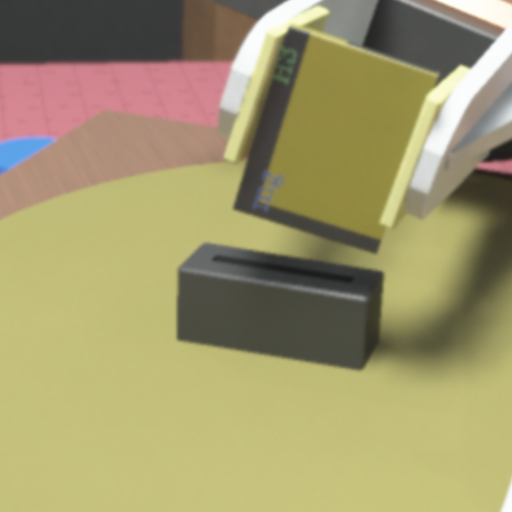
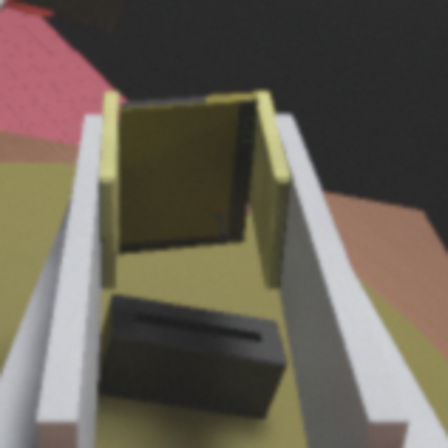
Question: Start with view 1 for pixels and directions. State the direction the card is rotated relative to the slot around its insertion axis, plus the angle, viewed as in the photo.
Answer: counterclockwise, 8°
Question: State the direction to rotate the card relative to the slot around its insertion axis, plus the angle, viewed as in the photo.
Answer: clockwise, 8°
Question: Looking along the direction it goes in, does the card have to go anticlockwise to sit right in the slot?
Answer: No
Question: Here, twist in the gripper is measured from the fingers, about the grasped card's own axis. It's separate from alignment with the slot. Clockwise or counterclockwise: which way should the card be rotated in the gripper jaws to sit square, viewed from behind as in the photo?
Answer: Clockwise
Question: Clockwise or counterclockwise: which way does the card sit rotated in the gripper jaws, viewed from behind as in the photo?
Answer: Counterclockwise
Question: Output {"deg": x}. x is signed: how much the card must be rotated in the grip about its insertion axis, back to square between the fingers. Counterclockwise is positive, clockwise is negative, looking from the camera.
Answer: {"deg": -9}
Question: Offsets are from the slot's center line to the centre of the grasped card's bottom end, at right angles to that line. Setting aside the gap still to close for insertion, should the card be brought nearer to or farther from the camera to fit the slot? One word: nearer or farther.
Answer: farther
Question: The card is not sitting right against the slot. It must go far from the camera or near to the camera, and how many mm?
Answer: Far from the camera, by 9 mm.
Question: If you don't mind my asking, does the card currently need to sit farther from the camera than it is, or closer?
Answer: farther
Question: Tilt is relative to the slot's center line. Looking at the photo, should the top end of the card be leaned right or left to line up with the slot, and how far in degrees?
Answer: Left, 13°
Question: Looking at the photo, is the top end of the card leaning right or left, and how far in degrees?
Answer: Right, 13°
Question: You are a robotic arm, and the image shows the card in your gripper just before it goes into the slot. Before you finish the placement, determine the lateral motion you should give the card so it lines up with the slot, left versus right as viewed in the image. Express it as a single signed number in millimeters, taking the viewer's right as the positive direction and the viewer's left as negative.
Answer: -3 mm
